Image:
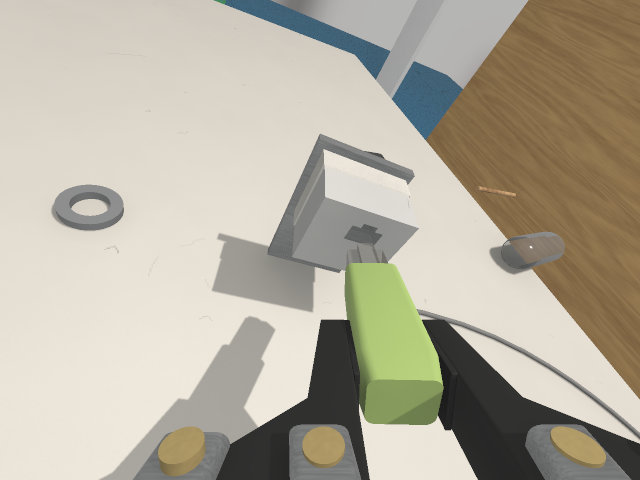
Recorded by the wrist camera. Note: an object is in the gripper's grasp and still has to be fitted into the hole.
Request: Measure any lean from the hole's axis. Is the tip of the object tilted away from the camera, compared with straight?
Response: Yes
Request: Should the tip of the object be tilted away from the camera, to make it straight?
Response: No
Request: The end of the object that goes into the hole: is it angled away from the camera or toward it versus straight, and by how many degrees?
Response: Away from the camera, 25°
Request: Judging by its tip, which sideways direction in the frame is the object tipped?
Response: Left
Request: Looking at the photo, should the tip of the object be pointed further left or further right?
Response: It should be pointed further right.
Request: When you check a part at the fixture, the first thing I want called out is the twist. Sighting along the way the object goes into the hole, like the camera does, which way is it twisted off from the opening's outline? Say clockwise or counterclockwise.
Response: counterclockwise
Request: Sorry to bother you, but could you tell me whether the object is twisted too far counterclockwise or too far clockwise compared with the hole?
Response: Counterclockwise
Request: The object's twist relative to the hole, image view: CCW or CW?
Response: CCW
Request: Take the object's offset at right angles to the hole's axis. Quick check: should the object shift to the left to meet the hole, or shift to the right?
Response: It should shift to the right.
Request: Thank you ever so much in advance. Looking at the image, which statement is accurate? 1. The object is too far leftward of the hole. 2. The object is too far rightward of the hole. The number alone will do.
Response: 1
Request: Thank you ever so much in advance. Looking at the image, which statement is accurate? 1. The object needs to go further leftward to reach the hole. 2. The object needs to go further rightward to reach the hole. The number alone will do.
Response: 2
